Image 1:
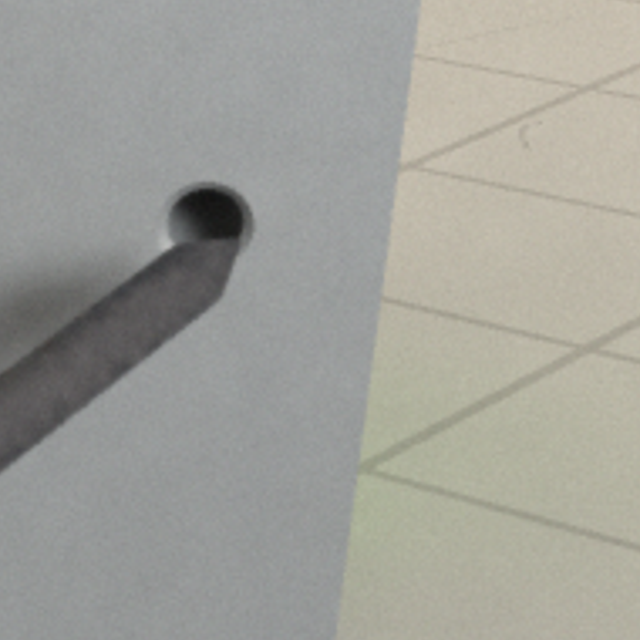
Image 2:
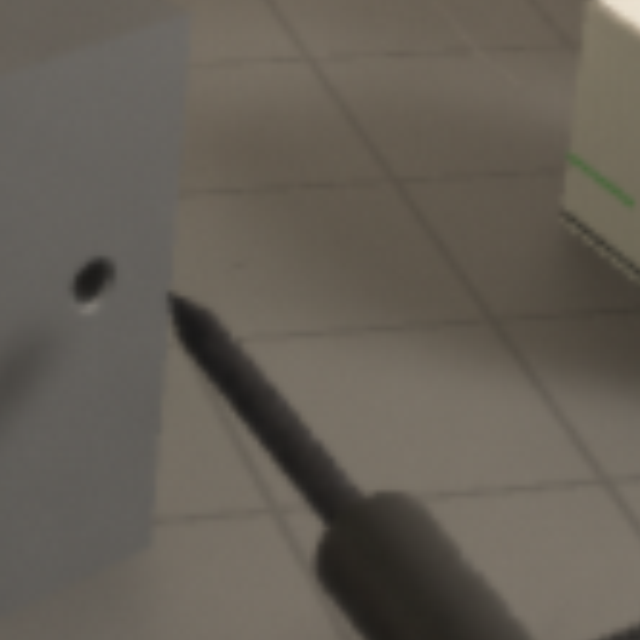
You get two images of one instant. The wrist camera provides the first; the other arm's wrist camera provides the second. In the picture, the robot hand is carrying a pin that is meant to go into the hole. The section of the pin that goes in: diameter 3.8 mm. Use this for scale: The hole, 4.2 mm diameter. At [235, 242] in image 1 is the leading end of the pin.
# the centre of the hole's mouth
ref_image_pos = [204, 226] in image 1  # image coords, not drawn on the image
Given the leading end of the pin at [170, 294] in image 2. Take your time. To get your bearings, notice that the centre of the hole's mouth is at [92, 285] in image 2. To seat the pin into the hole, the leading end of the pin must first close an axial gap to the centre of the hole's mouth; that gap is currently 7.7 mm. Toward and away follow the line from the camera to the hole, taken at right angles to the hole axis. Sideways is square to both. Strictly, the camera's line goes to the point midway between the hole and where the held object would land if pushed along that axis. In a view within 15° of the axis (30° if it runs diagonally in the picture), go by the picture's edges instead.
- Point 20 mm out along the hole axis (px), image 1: [192, 346]
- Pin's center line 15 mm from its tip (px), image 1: [116, 334]
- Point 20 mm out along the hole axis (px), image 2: [259, 372]
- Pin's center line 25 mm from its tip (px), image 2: [293, 446]
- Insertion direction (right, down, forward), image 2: [-0.75, -0.31, 0.58]
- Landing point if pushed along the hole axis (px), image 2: [108, 262]
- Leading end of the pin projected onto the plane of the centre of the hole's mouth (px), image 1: [239, 200]
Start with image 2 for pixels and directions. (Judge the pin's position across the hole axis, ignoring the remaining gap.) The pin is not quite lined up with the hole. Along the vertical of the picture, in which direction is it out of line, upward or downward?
Upward
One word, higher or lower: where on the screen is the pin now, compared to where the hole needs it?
higher
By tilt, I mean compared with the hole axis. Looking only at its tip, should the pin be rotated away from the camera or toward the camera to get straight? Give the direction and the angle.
Toward the camera, 16°
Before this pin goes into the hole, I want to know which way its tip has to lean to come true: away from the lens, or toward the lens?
Toward the lens
